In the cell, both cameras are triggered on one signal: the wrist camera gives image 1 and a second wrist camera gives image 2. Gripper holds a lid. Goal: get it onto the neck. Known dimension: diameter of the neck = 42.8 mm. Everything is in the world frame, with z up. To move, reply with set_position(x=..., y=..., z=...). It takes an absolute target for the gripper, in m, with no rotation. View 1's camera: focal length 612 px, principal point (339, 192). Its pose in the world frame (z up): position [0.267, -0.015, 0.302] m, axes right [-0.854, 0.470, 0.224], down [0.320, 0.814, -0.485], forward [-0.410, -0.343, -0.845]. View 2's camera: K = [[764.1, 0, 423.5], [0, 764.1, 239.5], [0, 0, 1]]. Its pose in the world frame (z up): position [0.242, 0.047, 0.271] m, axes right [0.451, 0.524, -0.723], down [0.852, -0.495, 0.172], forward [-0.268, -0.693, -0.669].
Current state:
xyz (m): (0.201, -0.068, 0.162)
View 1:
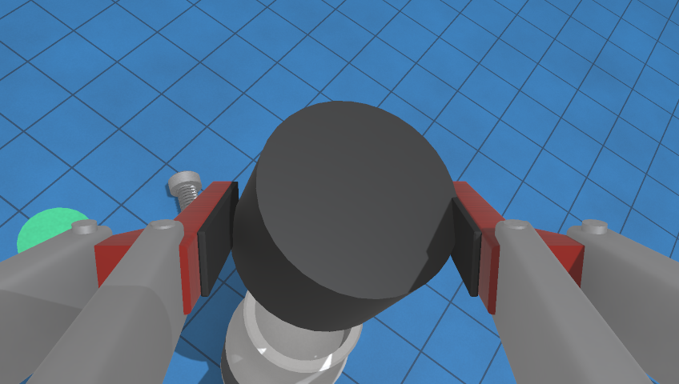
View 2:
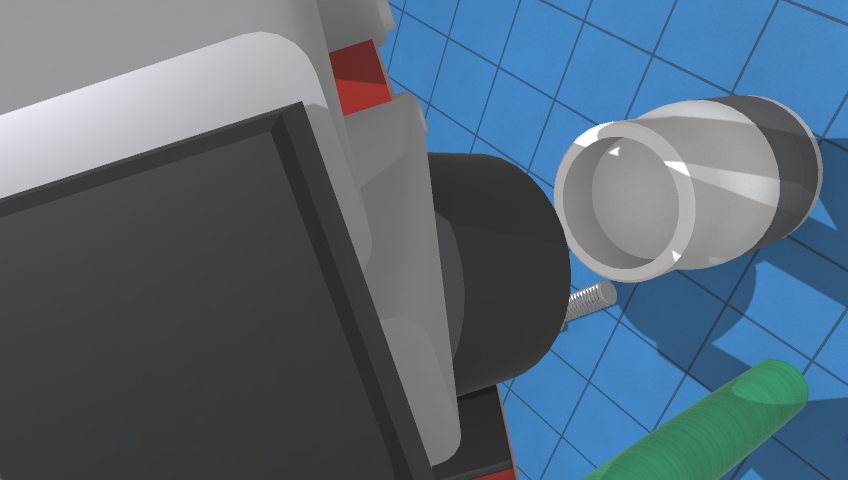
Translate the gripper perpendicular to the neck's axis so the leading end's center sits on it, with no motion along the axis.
set_position(x=0.196, y=-0.065, z=0.162)
